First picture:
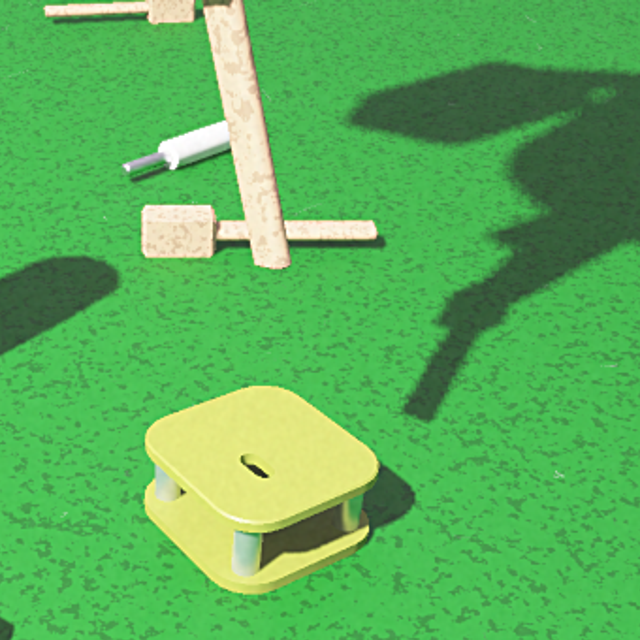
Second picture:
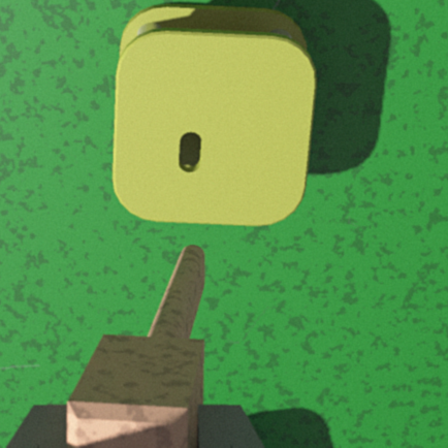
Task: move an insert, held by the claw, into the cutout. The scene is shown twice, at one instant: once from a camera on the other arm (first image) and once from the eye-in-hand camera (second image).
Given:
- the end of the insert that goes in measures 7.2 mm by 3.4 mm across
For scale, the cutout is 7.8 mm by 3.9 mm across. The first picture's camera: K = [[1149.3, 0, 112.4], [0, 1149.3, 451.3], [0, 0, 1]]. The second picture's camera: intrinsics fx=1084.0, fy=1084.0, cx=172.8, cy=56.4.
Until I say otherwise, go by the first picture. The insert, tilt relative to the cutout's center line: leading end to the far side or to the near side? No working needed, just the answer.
Near side
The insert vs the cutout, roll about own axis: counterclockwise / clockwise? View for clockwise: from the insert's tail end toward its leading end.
Counterclockwise
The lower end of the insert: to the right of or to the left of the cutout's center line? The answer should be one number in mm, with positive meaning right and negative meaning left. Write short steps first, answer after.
Leading end at (273, 265), cutout at (257, 465)
Gap along the axis ≈ 39.5 mm
Pushed straight in, it lands at (255, 465)
Its miss has a component of 1.3 px left
Scale that way ≈ 5.66 px/mm
Offset = 1.3 / 5.66 = 0.2 mm
=> -0.2
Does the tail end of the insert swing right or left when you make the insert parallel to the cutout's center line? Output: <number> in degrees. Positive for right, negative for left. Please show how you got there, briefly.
Leading end at (273, 265)
30 mm back along its center line: (236, 73)
If it were straight, that would be at (290, 75)
The difference has a component of 54.2 px left
At about 6.98 px/mm, that's 54.2 / 6.98 = 7.8 mm
Its tail end leans asin(7.8 / 30) = 15° that way, so its leading end points right
=> 15
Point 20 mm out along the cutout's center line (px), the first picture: (265, 370)
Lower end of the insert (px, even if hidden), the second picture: (193, 269)
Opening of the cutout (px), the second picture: (190, 152)
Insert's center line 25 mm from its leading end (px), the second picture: (173, 326)
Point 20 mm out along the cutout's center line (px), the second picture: (192, 205)
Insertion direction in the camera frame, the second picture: [0.00, -0.33, 0.94]
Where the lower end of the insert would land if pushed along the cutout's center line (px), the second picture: (189, 151)
